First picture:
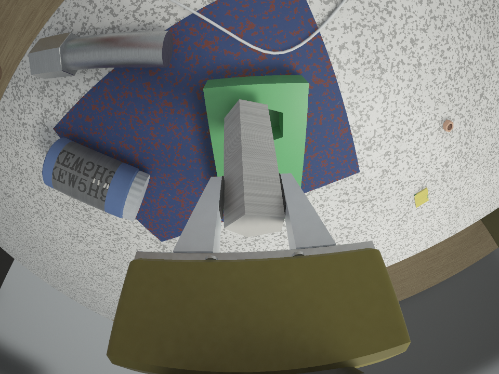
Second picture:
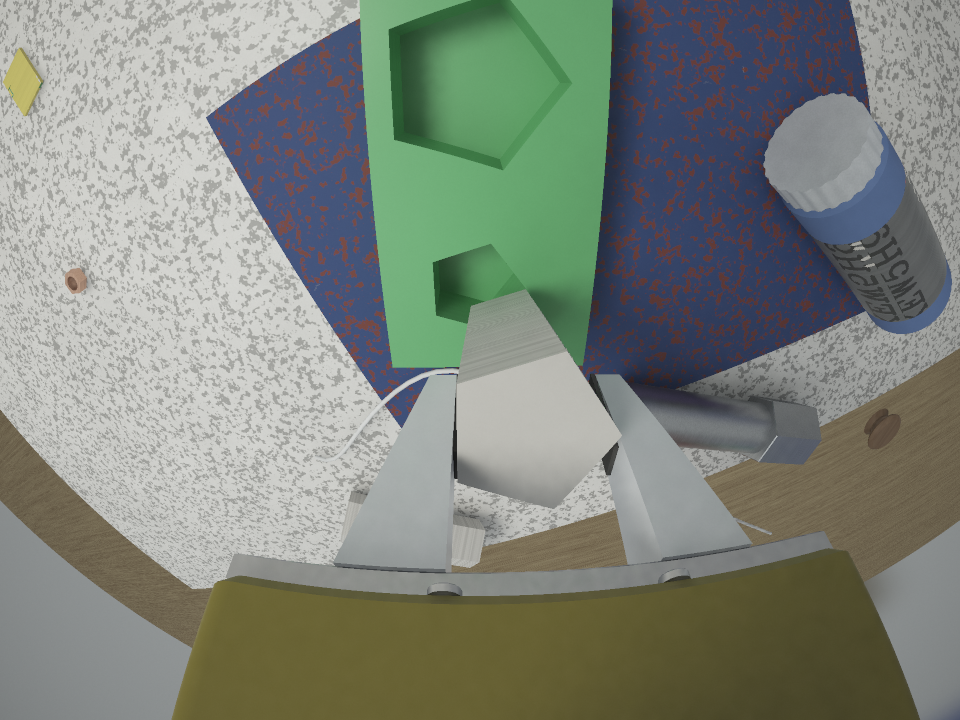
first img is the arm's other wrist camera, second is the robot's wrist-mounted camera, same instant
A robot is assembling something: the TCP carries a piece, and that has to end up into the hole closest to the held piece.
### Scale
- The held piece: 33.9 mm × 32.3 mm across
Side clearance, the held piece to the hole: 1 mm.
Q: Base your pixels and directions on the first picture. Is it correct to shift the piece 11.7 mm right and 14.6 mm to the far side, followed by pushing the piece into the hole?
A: No. Tilt the piece's tail end 19° to the near side, pivoting on its tip. Then make that move, and push it straight in.
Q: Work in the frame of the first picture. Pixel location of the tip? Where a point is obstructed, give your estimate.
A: (248,116)
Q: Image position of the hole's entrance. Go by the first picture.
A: (264,126)
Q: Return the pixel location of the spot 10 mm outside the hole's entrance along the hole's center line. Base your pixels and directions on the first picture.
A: (265,131)
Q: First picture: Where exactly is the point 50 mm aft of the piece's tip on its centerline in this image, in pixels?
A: (252,170)
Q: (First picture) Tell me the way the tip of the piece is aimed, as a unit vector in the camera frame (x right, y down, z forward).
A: [-0.05, -0.85, 0.53]
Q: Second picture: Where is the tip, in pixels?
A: (509,334)
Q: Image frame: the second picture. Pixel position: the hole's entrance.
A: (475,289)
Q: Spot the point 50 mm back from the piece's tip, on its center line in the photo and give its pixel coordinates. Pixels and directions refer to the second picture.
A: (519,376)
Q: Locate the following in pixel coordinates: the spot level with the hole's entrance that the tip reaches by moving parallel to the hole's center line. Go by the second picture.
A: (508,320)
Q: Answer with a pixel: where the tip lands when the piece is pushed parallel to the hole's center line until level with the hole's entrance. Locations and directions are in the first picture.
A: (247,111)
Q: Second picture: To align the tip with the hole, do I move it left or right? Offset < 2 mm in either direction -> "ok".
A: Left
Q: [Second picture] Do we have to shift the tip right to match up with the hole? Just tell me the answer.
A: No
